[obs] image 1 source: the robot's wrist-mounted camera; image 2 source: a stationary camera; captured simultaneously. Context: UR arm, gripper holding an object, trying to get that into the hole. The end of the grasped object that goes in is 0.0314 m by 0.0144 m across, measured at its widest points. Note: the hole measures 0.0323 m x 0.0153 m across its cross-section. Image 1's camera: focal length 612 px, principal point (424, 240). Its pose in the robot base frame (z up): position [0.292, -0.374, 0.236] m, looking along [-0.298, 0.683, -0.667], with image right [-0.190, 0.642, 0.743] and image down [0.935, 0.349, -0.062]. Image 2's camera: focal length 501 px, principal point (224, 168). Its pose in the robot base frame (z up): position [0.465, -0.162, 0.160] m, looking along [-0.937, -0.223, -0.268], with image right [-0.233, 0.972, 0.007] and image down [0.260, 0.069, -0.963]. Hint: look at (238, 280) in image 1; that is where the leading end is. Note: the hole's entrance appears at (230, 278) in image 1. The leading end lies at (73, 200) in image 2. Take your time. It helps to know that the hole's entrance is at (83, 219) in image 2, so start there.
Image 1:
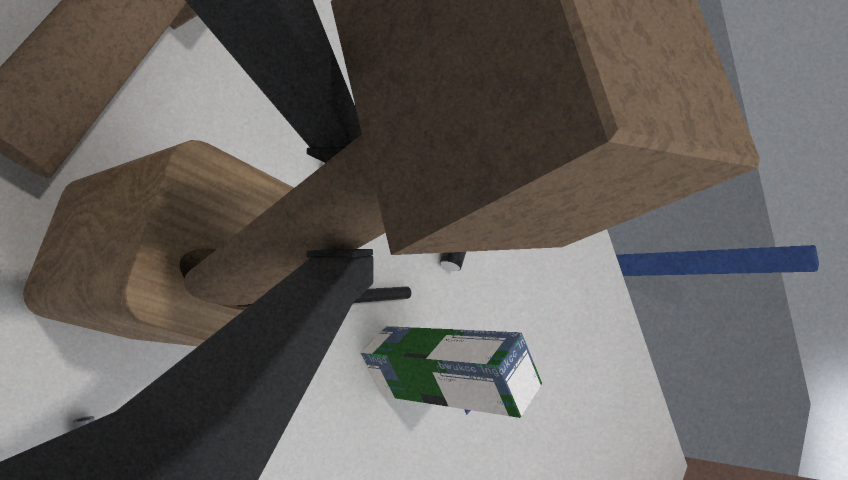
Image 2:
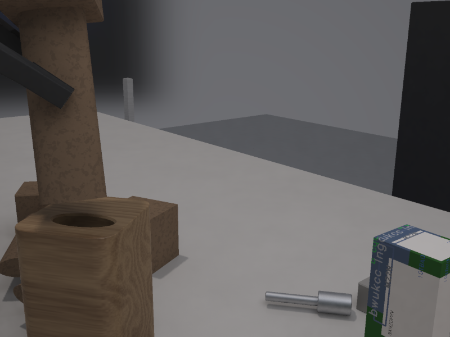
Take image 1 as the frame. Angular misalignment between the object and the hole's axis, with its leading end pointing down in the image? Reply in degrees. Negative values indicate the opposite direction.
16

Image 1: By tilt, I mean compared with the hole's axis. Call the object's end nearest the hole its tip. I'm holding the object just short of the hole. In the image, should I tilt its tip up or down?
Up
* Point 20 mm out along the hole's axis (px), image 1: (269, 276)
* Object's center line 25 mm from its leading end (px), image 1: (280, 252)
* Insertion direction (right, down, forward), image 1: [-0.74, 0.06, 0.67]
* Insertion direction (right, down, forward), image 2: [-0.01, 0.96, 0.27]

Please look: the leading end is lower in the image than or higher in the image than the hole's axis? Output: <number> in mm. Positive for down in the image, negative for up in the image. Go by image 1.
0.7

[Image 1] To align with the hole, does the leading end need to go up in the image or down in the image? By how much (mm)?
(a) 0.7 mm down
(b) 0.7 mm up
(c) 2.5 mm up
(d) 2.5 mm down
b

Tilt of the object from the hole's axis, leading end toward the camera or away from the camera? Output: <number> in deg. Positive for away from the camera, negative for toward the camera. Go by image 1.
6

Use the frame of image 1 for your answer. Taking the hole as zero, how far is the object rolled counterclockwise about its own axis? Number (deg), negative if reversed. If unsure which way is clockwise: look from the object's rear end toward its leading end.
20

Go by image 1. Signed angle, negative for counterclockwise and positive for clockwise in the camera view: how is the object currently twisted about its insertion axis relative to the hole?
-20°
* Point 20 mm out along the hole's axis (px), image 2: (80, 180)
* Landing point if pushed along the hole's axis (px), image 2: (75, 220)

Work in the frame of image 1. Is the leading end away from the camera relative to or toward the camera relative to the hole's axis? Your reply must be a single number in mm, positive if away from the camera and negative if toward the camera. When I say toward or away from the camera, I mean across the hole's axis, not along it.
-3.6

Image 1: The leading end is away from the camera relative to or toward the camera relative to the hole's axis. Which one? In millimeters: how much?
Toward, 3.6 mm
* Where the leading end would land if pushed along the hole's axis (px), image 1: (220, 281)
